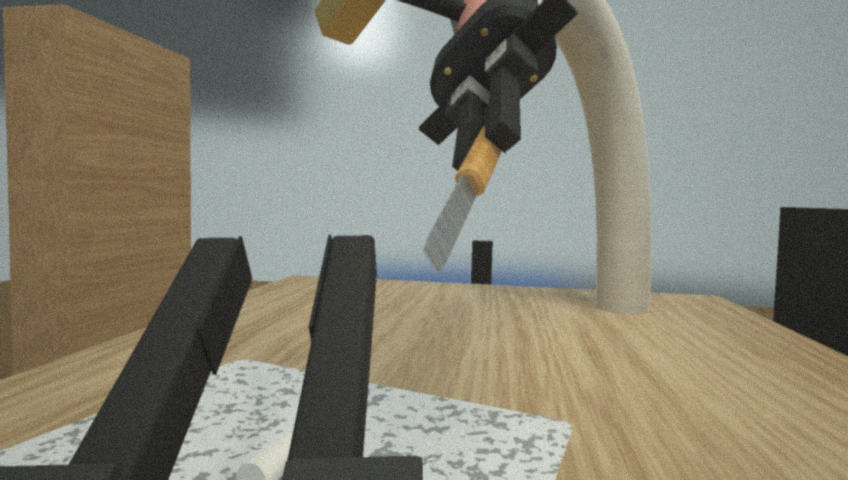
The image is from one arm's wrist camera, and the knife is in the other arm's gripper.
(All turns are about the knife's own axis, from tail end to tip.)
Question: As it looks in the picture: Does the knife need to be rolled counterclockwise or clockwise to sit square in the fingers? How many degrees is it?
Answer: Counterclockwise, 19°
